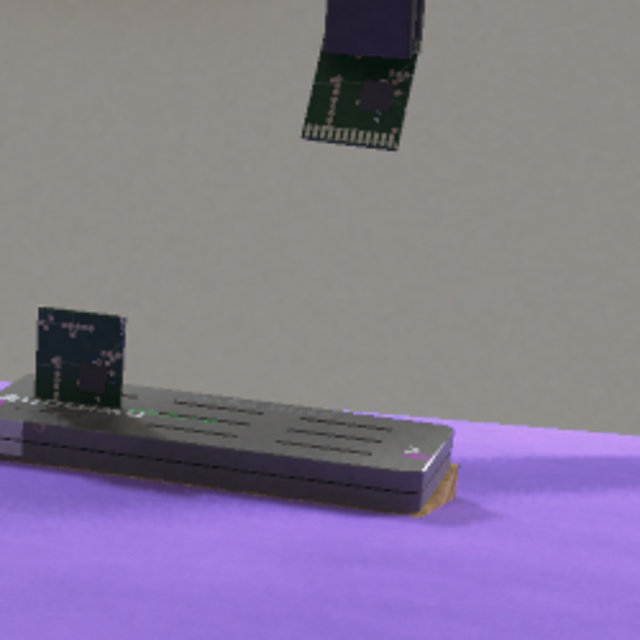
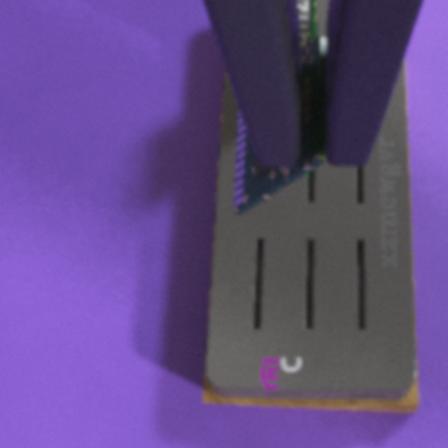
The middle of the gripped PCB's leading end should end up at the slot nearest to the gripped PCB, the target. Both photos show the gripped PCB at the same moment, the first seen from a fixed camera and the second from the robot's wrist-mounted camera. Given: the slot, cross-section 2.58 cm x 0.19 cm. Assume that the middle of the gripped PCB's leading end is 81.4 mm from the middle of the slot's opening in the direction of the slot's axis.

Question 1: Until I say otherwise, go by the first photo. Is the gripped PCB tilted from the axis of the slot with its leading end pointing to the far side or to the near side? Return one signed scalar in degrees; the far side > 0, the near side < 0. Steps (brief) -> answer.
If it were straight, the gripped PCB would be seen about 83° from end-on
It's seen about 114° from end-on
Its back end leans 114 - 83 = 31° to the far side, so its leading end points to the near side
Answer: -31
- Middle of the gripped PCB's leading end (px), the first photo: [348, 144]
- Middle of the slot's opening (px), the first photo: [323, 447]
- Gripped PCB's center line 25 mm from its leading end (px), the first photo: [368, 58]
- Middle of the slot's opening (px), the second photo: [258, 282]
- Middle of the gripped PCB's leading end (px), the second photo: [239, 156]
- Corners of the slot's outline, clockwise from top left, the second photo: [256, 239], [263, 239], [259, 328], [252, 328]
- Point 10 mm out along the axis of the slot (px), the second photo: [256, 270]
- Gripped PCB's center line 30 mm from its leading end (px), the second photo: [316, 100]
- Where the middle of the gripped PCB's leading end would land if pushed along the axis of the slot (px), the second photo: [258, 282]
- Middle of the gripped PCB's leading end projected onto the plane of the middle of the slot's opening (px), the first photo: [324, 447]
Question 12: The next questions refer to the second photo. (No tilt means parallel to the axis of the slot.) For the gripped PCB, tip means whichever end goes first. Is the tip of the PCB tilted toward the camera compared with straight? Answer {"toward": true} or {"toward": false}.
{"toward": false}
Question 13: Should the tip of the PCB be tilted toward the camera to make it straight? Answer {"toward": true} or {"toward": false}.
{"toward": true}
